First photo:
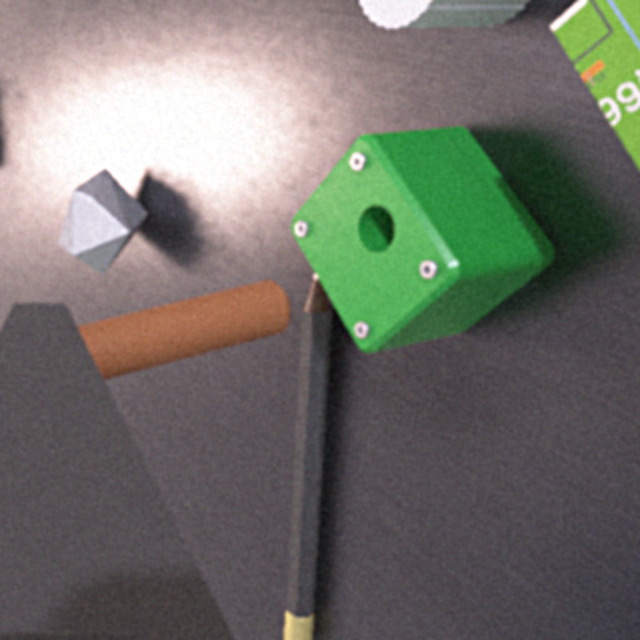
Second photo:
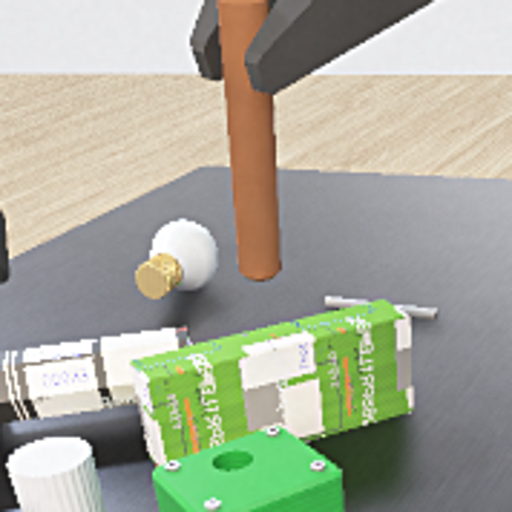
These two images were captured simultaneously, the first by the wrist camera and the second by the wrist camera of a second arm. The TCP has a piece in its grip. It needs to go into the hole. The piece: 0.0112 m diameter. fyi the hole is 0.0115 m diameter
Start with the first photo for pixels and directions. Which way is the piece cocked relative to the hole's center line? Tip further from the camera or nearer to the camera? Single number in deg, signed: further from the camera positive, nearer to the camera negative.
-7.4

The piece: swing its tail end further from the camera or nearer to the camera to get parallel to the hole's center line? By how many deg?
nearer, 7.4°

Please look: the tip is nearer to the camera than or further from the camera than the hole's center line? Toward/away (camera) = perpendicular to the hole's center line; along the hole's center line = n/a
nearer

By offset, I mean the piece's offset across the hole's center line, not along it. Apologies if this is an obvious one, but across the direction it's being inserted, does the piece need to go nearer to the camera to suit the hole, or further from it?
further

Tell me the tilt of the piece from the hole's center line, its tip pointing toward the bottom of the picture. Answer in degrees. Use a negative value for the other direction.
-3.7

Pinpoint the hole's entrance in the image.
(376, 228)

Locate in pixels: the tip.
(279, 305)

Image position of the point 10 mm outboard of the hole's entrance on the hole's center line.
(344, 233)

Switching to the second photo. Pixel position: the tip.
(260, 274)

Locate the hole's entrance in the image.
(232, 460)

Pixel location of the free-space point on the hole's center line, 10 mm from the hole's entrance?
(227, 428)

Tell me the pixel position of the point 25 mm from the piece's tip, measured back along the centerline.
(254, 175)

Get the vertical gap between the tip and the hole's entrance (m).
0.0451 m

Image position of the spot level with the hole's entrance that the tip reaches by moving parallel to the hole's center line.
(279, 430)

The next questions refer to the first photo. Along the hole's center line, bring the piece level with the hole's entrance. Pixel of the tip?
(438, 276)
